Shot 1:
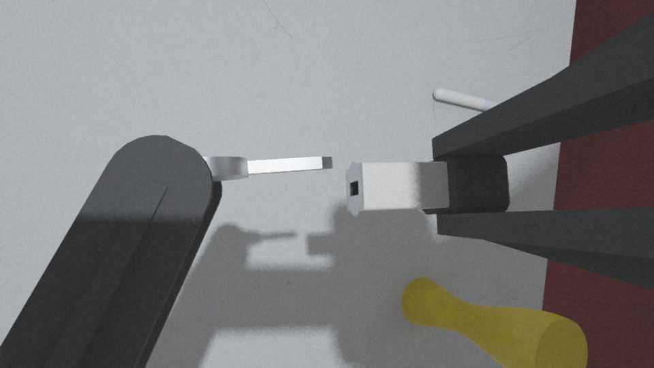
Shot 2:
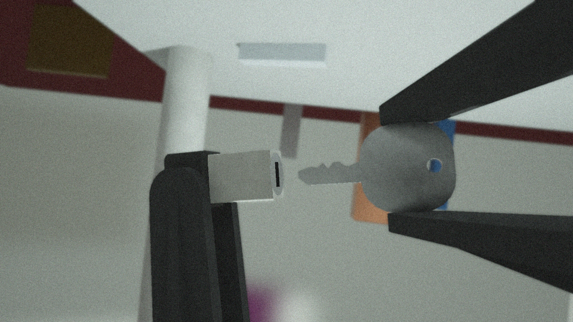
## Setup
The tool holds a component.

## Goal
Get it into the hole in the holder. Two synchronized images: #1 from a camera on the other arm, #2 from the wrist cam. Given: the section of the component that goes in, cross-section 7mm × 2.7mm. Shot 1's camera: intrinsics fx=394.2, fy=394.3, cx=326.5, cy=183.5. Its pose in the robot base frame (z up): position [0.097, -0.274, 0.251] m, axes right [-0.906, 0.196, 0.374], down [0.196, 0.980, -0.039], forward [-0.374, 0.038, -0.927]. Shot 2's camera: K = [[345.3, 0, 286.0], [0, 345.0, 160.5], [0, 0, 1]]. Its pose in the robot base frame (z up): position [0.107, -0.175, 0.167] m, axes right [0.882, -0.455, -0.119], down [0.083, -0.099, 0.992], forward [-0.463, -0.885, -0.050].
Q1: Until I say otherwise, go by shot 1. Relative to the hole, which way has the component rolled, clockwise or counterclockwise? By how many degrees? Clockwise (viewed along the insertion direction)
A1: 3° clockwise
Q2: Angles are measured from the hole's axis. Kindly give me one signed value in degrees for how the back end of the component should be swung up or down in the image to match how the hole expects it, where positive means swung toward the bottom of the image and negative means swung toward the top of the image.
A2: -3°
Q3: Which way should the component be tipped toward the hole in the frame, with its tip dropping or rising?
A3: dropping
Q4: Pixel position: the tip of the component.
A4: (331, 162)
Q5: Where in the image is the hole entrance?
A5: (354, 188)
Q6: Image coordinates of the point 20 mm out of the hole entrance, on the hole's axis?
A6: (269, 190)
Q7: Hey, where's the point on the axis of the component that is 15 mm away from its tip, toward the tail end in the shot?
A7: (267, 167)
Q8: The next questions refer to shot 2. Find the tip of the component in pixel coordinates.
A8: (299, 174)
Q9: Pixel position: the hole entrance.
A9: (277, 174)
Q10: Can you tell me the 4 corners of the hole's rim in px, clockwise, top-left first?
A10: (274, 161), (278, 162), (279, 186), (276, 187)
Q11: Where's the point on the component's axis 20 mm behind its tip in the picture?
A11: (363, 170)
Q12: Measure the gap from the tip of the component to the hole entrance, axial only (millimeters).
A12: 5.4
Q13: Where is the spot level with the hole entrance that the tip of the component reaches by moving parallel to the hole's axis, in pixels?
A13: (283, 175)
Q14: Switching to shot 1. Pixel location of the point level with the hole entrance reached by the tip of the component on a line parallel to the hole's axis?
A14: (353, 162)
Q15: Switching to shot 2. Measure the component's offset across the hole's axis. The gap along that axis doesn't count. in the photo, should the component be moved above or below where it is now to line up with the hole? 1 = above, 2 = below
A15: 1
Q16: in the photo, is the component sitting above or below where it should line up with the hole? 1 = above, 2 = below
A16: 2
